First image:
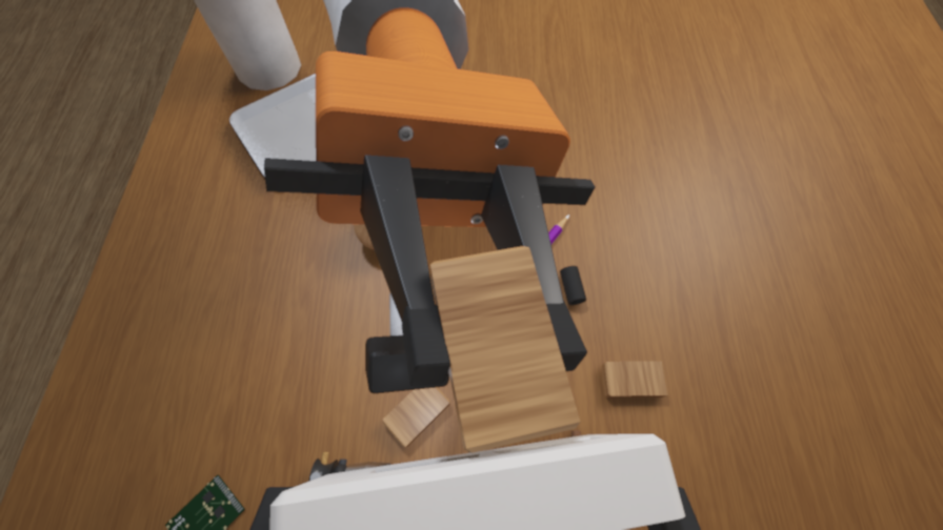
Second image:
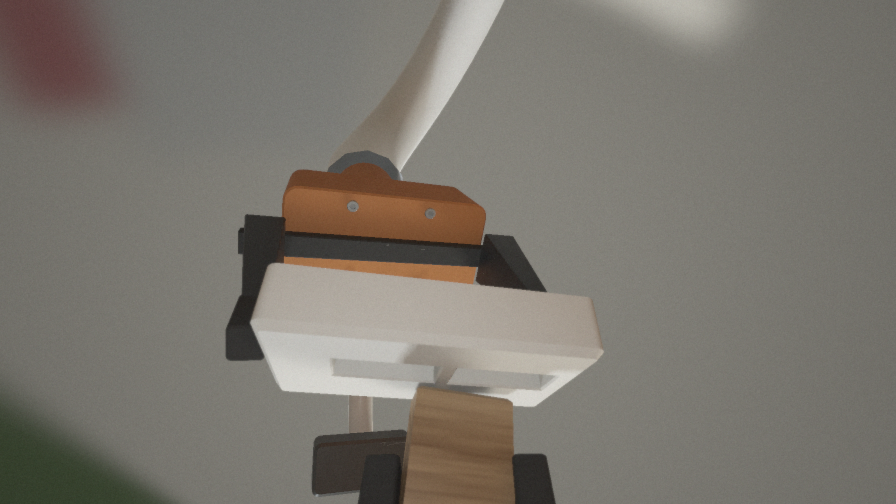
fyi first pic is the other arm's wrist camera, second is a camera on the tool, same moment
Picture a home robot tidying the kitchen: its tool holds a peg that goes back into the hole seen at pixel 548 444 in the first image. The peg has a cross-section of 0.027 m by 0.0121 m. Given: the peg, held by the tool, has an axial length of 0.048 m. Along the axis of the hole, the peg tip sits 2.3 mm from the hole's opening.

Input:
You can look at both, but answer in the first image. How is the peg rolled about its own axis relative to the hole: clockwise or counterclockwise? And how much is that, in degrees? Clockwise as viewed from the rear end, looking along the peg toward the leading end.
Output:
clockwise, 1°

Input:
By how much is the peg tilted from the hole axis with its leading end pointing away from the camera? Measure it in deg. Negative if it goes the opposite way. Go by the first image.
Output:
-1

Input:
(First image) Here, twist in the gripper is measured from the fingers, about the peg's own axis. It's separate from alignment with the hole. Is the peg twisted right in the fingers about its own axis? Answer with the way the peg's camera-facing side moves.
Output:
no

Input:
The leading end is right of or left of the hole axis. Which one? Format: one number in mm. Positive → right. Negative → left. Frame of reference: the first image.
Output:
-6

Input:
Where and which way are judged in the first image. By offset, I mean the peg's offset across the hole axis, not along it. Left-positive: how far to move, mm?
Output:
-6 mm

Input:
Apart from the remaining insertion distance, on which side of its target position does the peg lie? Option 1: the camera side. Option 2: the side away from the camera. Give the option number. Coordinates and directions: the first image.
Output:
1

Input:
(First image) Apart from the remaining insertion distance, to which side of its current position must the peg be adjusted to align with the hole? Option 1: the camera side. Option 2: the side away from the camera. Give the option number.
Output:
2
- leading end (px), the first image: [521, 441]
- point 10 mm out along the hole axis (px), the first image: [540, 405]
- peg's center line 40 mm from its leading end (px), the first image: [484, 286]
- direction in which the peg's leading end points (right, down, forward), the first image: [0.21, 0.90, -0.37]
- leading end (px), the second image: [460, 397]
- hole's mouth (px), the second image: [502, 380]
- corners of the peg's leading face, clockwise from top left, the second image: [421, 385], [507, 398], [496, 408], [416, 396]
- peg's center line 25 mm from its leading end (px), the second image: [455, 497]
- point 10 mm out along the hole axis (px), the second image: [504, 418]
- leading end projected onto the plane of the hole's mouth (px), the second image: [460, 389]
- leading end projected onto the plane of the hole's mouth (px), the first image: [522, 451]

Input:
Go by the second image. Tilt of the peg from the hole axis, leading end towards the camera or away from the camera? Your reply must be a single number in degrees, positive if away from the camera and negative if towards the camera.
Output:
3
